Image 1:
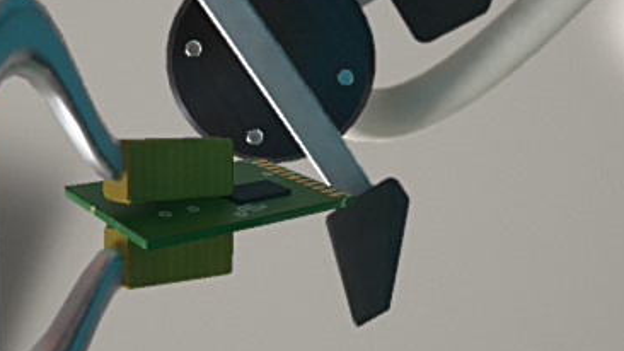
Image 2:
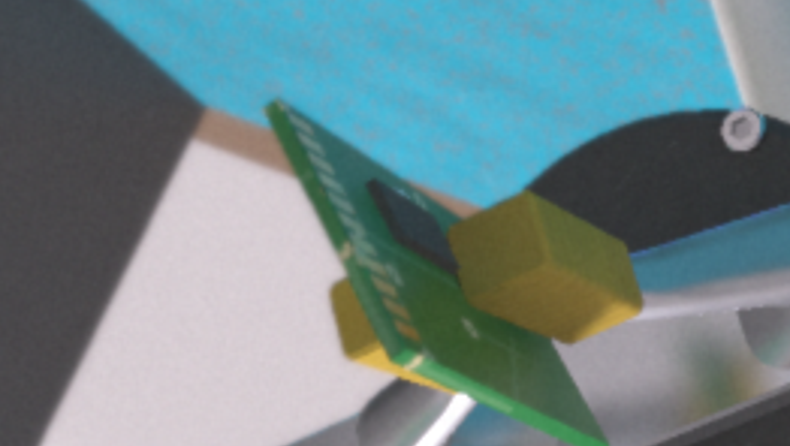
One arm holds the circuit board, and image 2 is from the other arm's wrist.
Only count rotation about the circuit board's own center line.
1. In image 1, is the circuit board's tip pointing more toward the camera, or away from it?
away
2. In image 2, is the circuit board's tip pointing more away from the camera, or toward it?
toward
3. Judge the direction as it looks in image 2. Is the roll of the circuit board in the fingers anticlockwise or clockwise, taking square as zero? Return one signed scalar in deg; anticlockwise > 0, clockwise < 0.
12.7
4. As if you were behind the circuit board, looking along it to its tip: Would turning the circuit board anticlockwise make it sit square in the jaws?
yes
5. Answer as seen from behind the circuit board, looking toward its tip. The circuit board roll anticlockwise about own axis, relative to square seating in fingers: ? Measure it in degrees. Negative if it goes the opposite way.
-12.7
